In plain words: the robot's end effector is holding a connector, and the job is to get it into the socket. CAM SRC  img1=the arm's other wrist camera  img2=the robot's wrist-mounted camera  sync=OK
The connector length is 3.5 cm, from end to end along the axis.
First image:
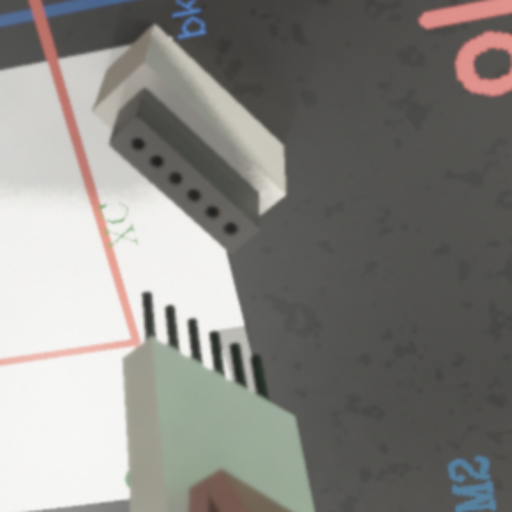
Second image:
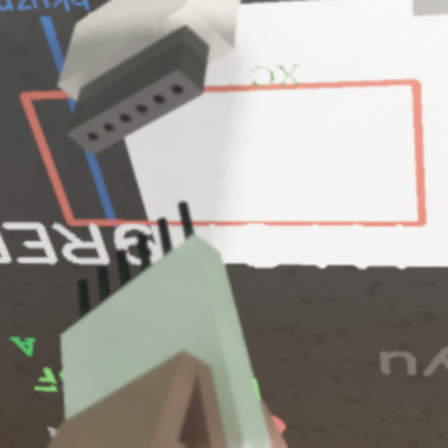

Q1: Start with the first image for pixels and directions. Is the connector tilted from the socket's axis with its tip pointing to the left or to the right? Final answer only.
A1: left

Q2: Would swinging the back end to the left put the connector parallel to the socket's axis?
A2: yes

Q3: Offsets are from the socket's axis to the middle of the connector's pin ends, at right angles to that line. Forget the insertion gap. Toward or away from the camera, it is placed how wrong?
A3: Too far away from the camera

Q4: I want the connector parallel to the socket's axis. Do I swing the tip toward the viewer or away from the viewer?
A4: away

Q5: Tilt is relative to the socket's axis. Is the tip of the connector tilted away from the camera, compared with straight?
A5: No
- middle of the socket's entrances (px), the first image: (184, 187)
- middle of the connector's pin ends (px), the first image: (202, 327)
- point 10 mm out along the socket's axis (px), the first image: (179, 226)
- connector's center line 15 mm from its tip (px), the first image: (219, 445)
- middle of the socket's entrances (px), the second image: (132, 114)
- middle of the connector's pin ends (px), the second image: (131, 244)
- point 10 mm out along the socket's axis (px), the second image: (122, 165)
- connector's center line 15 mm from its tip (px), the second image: (146, 341)
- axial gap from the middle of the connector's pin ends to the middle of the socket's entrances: 25.6 mm
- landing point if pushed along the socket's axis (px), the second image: (158, 100)
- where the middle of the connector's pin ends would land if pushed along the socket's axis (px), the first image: (212, 212)

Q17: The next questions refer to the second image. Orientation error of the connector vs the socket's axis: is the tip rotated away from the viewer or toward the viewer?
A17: away
